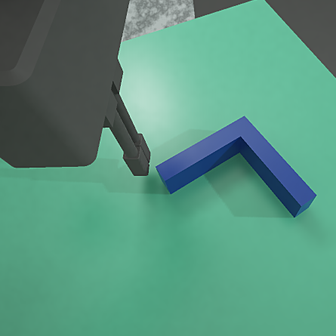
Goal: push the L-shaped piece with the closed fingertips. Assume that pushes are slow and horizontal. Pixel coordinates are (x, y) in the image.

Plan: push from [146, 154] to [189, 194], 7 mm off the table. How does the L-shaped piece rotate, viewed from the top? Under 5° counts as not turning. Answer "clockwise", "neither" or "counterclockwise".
counterclockwise
